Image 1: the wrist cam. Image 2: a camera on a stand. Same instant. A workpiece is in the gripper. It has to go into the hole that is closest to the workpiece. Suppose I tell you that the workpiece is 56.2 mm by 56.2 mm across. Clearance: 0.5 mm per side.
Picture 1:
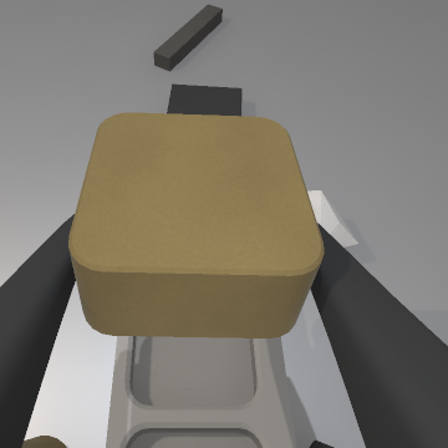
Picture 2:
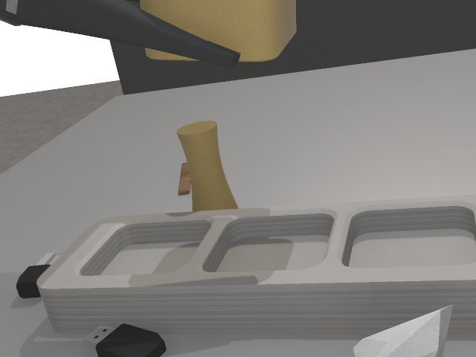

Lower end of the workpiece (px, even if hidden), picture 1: [190, 245]
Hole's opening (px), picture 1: [193, 335]
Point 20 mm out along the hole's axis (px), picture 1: [193, 320]
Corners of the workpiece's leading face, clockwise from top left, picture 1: [110, 179], [267, 184], [300, 337], [80, 333]
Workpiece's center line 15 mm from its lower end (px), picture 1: [192, 211]
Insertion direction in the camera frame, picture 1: [0.00, 0.66, 0.75]
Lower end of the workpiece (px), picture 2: [224, 43]
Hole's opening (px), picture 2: [269, 238]
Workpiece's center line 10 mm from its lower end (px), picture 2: [223, 20]
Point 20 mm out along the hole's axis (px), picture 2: [262, 200]
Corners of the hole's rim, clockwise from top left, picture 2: [229, 215], [335, 208], [319, 266], [195, 270]
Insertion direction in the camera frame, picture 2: [0.19, 0.92, 0.35]
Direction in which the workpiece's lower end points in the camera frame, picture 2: [0.05, 0.90, 0.44]
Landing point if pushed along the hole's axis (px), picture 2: [261, 236]
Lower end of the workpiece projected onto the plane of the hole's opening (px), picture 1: [188, 344]
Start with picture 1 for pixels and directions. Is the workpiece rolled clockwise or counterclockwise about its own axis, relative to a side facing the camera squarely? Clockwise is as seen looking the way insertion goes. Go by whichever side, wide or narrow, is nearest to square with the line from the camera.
Counterclockwise
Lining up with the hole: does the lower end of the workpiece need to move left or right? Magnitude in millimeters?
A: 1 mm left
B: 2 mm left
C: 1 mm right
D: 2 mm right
D
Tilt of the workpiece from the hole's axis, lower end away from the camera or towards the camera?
Towards
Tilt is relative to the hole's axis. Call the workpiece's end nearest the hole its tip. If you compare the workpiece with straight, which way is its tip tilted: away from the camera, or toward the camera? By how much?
Toward the camera, 9 degrees
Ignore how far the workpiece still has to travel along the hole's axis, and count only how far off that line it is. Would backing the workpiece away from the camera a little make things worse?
No
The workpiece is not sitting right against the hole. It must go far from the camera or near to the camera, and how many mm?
Far from the camera, by 4 mm.
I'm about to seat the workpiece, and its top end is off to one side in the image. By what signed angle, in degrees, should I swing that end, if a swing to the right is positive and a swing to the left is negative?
-2°
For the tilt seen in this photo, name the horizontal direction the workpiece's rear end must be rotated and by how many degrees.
Left, 2°
